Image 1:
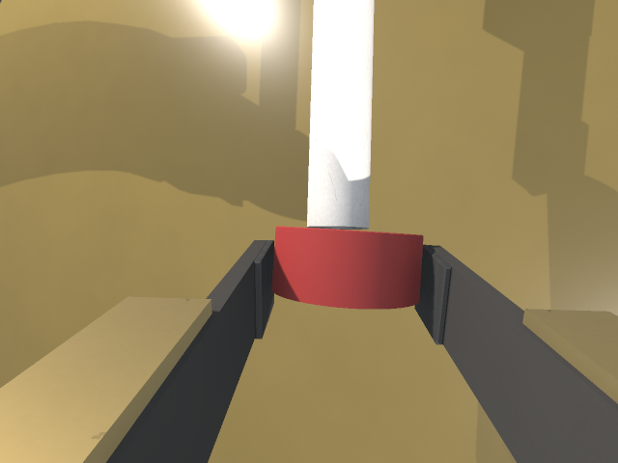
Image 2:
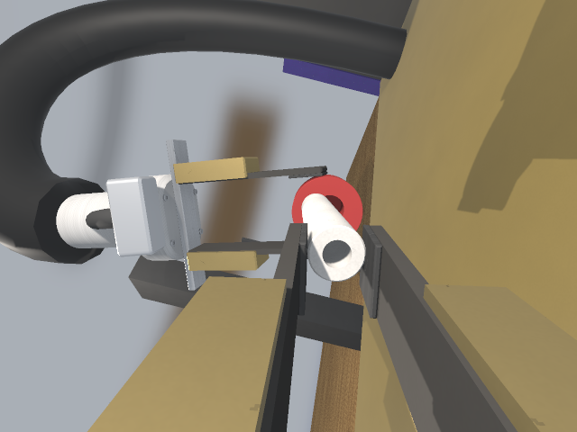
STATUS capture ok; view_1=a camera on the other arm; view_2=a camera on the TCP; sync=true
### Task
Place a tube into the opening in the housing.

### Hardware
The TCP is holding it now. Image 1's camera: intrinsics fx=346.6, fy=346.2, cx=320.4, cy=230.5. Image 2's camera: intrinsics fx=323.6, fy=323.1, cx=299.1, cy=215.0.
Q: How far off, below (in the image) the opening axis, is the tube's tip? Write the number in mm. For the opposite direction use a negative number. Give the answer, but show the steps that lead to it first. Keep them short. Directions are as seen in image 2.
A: Leading end at (315, 207), opening at (329, 209)
Gap along the axis ≈ 0.6 mm
Pushed straight in, it lands at (315, 207)
Its miss has a component of 1.9 px toward the top of the picture
Scale that way ≈ 1.5 px/mm
Offset = 1.9 / 1.5 = 1.3 mm
So: -1.3

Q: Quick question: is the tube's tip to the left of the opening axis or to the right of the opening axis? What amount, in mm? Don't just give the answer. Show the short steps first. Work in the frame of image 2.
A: Leading end at (315, 207), opening at (329, 209)
Gap along the axis ≈ 0.6 mm
Pushed straight in, it lands at (315, 207)
Its miss has a component of 13.7 px left
Scale that way ≈ 1.53 px/mm
Offset = 13.7 / 1.53 = 9.0 mm
So: Left, 9.0 mm

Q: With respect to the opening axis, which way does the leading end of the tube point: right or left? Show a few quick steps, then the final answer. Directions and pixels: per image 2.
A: Leading end at (315, 207)
50 mm back along its center line: (322, 221)
If it were straight, that would be at (318, 224)
The difference has a component of 3.4 px right
At about 2.0 px/mm, that's 3.4 / 2.0 = 1.7 mm
Its tail end leans asin(1.7 / 50) = 2° that way, so its leading end points left
So: Left

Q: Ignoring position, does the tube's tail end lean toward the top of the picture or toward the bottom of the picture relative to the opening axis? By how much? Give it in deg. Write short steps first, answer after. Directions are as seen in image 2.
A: Leading end at (315, 207)
50 mm back along its center line: (322, 221)
If it were straight, that would be at (318, 224)
The difference has a component of 3.7 px toward the top of the picture
At about 1.95 px/mm, that's 3.7 / 1.95 = 1.9 mm
Its tail end leans asin(1.9 / 50) = 2° that way, so its leading end points toward the bottom of the picture
So: Up, 2 degrees
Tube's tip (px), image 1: (337, 227)
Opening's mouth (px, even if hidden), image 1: (342, 230)
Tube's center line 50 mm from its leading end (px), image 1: (342, 66)
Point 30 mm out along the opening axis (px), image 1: (348, 139)
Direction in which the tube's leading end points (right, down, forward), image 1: [-0.03, 1.00, -0.04]
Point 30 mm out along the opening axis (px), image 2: (333, 218)
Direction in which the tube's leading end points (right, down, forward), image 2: [-0.01, -0.16, 0.99]
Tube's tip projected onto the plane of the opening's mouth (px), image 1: (337, 229)

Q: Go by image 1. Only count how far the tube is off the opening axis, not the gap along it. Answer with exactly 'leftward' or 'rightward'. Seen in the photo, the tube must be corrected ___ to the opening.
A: rightward
